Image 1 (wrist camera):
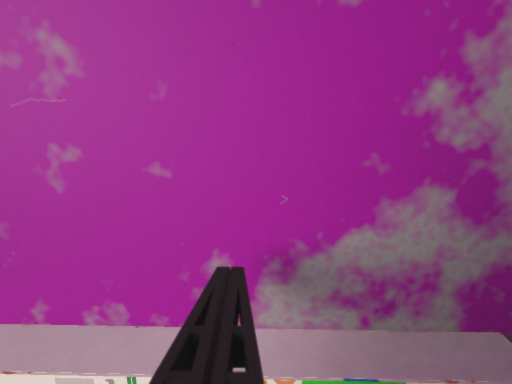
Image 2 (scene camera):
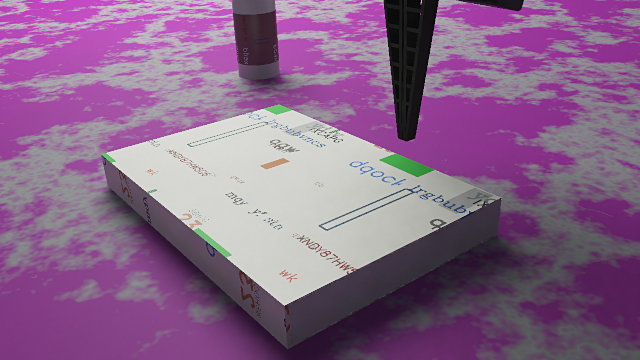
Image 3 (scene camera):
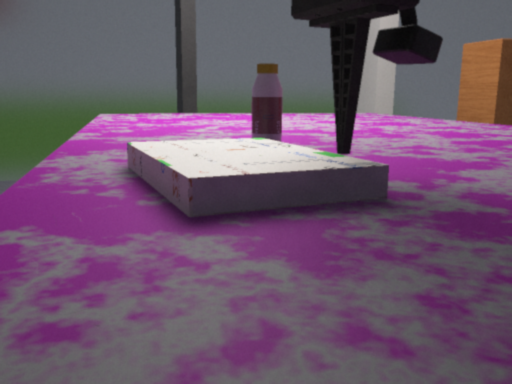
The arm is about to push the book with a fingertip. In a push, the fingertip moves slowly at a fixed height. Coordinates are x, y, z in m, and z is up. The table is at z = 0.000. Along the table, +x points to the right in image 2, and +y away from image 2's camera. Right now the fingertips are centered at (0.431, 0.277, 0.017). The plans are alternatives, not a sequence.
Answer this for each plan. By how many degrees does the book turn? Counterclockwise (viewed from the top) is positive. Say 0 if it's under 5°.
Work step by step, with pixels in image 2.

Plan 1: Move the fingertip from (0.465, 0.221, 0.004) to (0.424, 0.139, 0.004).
Center of mass: (282, 191)
Path: (472, 189) to (428, 265)
Looking along the push, its line passes 0.103 m left of the center of mass.
Pushing on the left turns it clockwise.
Answer: -24

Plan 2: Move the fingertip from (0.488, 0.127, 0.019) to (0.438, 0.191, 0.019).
Center of mass: (282, 191)
Path: (564, 250) to (437, 192)
Looking along the push, its line passes 0.059 m right of the center of mass.
Pushing on the right turns it counterclockwise.
Answer: 8

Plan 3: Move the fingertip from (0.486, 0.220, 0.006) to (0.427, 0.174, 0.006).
Center of mass: (282, 191)
Path: (506, 185) to (423, 226)
Looking along the push, its line passes 0.081 m left of the center of mass.
Pushing on the left turns it clockwise.
Answer: -12

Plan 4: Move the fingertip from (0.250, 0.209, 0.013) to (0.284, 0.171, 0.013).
Center of mass: (282, 191)
Path: (125, 197) to (165, 228)
Looking along the push, its line passes 0.075 m right of the center of mass.
The fingertip meets that side 87° from head-on, so it slides along it, and the force ends up near the center of mass.
Answer: 0

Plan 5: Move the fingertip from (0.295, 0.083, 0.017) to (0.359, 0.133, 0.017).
Center of mass: (282, 191)
Path: (144, 324) to (298, 255)
Looking along the push, its line passes 0.071 m right of the center of mass.
Pushing on the right turns it counterclockwise.
Answer: 13

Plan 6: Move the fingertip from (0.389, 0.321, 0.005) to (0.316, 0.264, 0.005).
Center of mass: (282, 191)
Path: (345, 133) to (243, 167)
Looking along the push, its line passes 0.059 m right of the center of mass.
Pushing on the right turns it counterclockwise.
Answer: 24

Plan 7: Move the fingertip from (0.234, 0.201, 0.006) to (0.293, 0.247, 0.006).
Center of mass: (282, 191)
Path: (95, 215) to (206, 178)
Looking along the push, its line passes 0.059 m left of the center of mass.
Pushing on the left turns it clockwise.
Answer: -19

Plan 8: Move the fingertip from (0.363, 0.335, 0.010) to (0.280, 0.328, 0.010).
Center of mass: (282, 191)
Path: (311, 122) to (206, 129)
Looking along the push, its line passes 0.120 m right of the center of mass.
Pushing on the right turns it counterclockwise.
Answer: 21
